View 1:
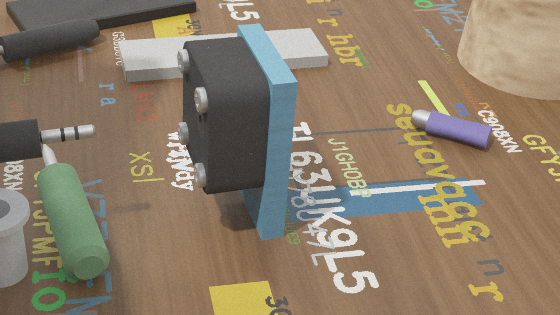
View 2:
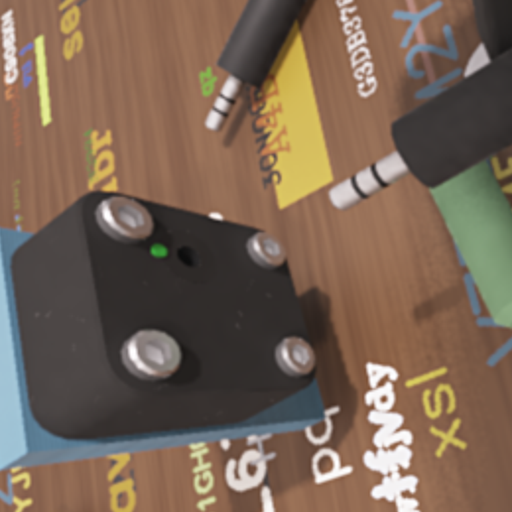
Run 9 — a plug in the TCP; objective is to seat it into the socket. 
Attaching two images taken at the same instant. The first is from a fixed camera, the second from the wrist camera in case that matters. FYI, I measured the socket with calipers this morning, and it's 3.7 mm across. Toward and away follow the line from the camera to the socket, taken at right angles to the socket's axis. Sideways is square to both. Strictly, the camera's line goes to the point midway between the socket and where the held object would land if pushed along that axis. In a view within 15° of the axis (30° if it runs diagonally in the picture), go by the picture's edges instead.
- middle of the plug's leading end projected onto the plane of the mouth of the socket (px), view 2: (208, 285)
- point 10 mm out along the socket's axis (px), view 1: (163, 125)
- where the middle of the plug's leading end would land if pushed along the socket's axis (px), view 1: (196, 119)
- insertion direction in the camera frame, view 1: [0.95, -0.12, 0.29]
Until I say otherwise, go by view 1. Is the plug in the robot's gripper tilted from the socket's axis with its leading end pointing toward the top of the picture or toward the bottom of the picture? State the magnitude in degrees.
up, 1°
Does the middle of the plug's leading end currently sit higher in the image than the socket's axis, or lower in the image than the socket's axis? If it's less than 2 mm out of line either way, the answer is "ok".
ok
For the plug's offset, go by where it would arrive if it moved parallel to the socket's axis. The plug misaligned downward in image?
No
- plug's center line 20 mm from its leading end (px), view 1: (15, 140)
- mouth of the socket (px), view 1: (200, 121)
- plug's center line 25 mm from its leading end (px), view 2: (483, 115)
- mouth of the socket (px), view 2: (188, 256)
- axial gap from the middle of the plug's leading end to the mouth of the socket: 27.3 mm
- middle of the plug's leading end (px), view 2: (336, 201)
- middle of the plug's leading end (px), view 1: (94, 130)
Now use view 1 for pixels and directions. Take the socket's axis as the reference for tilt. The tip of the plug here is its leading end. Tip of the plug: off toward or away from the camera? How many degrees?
Toward, 2°
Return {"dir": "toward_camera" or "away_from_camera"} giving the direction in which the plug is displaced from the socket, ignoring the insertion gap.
{"dir": "away_from_camera"}
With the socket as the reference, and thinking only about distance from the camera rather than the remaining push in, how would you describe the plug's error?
Further from the camera than the target
